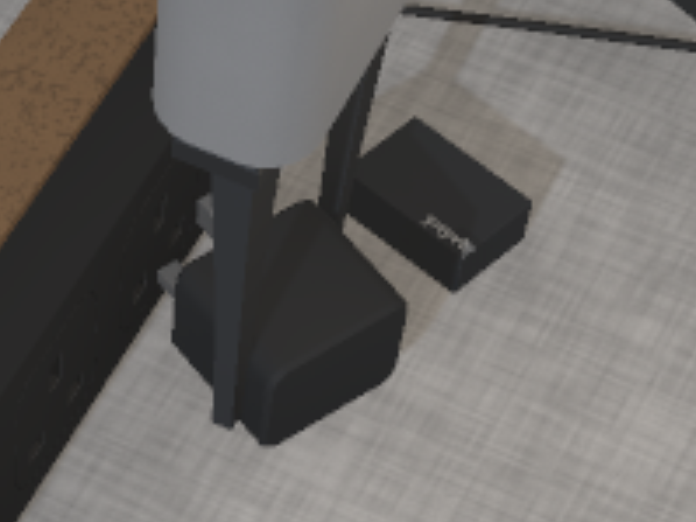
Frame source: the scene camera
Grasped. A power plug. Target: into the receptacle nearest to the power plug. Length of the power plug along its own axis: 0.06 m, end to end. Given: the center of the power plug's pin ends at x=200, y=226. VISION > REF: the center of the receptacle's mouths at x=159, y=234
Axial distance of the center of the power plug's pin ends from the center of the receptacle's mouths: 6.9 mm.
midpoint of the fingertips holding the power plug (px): x=276, y=338
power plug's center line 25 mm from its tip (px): x=256, y=288
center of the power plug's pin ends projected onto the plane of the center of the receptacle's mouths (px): x=177, y=217
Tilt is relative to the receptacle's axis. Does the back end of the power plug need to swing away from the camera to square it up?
Yes
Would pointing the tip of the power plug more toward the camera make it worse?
No
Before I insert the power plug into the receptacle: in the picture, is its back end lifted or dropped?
Dropped
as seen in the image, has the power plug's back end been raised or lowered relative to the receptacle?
it's been lowered.
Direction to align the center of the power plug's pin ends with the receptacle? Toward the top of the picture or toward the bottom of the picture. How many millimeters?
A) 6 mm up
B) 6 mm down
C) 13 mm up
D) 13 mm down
B
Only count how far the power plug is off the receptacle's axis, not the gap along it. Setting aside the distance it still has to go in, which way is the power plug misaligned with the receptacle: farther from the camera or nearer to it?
Farther
